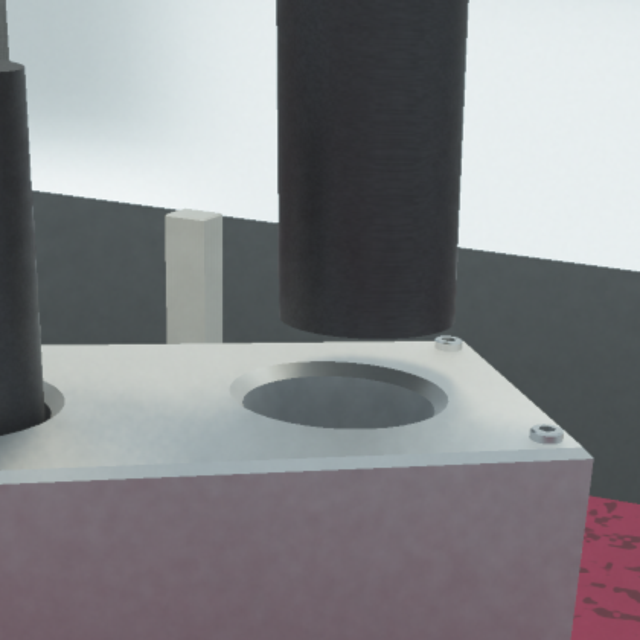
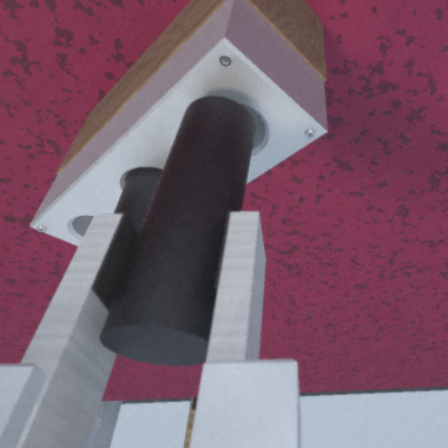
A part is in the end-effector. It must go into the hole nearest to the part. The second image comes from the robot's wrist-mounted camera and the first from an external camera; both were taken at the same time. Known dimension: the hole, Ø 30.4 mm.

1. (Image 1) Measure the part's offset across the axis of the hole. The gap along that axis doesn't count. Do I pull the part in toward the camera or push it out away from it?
Pull it in toward the camera, 10.9 mm.

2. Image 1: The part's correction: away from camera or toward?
Toward the camera.

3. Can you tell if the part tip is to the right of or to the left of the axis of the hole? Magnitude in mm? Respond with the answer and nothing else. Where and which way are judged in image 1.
Right, 3.8 mm

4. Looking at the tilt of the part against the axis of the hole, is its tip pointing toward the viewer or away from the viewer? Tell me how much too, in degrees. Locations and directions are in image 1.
Toward, 2 degrees

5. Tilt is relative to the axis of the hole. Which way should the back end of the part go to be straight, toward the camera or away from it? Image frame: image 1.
Toward the camera, by 2°.
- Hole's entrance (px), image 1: (340, 392)
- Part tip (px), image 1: (367, 317)
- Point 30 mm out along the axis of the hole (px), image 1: (347, 199)
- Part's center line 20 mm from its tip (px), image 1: (369, 191)
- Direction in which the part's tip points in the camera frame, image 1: [-0.05, 0.92, 0.39]
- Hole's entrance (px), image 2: (230, 131)
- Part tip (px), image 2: (220, 125)
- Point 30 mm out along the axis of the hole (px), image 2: (221, 183)
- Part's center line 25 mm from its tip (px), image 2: (207, 170)
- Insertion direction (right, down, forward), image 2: [-0.01, -0.75, 0.66]
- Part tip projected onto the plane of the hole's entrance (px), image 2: (223, 110)
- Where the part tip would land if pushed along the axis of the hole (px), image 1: (364, 373)
